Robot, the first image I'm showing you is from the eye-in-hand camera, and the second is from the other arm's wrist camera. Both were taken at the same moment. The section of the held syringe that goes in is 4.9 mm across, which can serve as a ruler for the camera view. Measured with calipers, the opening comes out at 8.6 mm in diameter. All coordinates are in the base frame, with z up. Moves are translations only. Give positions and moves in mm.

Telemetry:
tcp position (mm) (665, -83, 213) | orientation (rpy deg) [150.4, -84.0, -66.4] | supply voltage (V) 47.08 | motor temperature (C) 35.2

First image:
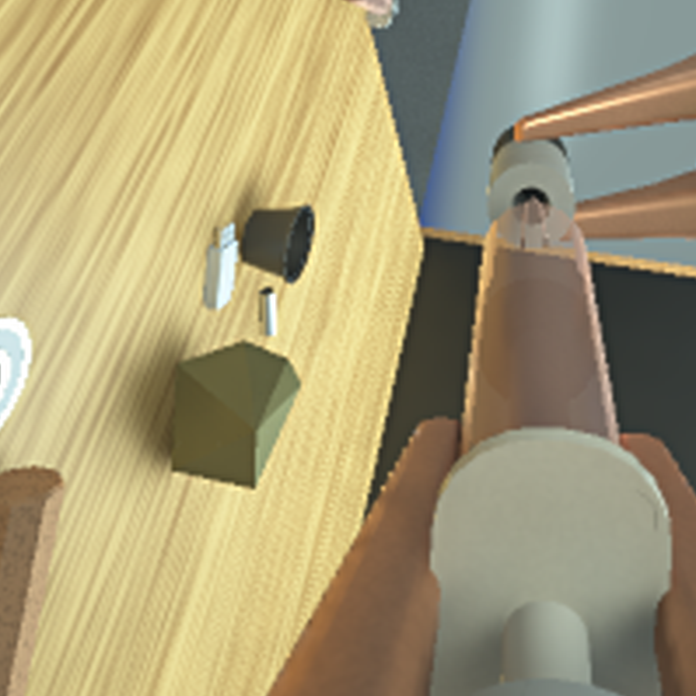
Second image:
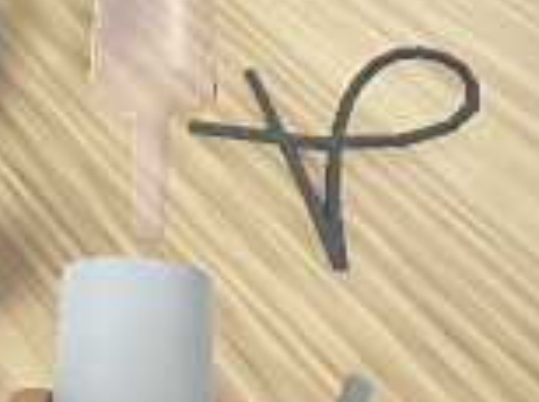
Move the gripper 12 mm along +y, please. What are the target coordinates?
(665, -71, 213)
